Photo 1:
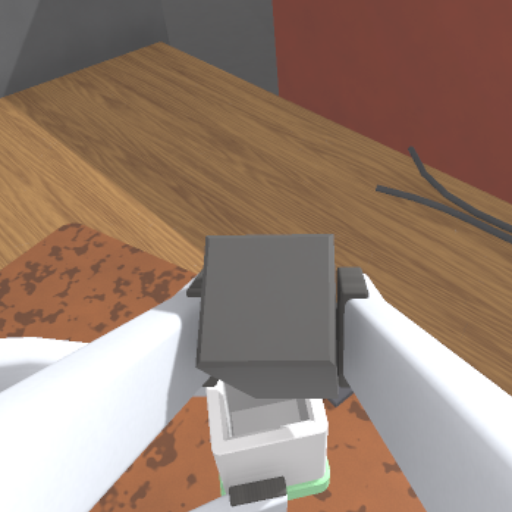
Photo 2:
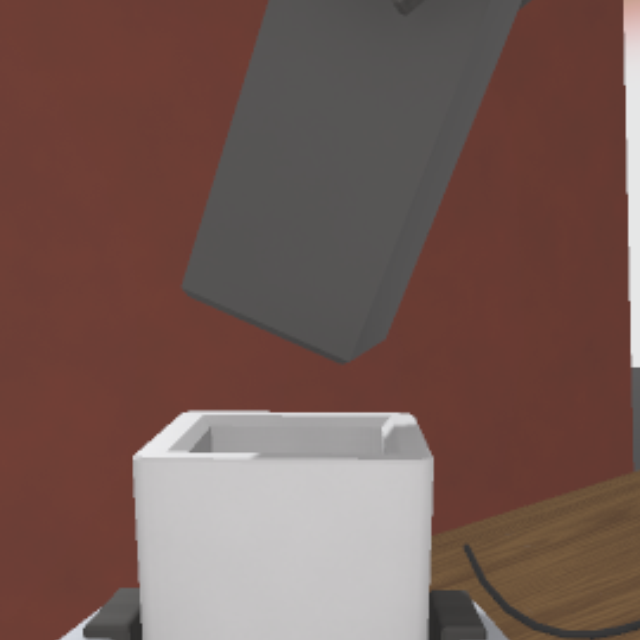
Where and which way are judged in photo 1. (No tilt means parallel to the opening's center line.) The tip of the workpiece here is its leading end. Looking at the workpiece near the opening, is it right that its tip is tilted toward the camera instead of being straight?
No
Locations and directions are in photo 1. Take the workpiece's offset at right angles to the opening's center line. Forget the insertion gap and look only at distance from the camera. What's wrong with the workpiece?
Too far from the camera.
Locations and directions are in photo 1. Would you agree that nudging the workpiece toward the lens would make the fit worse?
No
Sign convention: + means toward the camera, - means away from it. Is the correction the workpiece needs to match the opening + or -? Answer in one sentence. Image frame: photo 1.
The correction is +.
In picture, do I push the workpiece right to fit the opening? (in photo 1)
No
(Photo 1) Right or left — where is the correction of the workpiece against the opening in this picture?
Left
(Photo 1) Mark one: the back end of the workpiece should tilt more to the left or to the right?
right
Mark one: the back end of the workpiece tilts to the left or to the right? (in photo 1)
left
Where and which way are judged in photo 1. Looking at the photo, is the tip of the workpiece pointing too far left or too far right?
It's pointing too far right.
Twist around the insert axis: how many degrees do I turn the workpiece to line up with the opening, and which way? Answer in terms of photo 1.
13°, counterclockwise
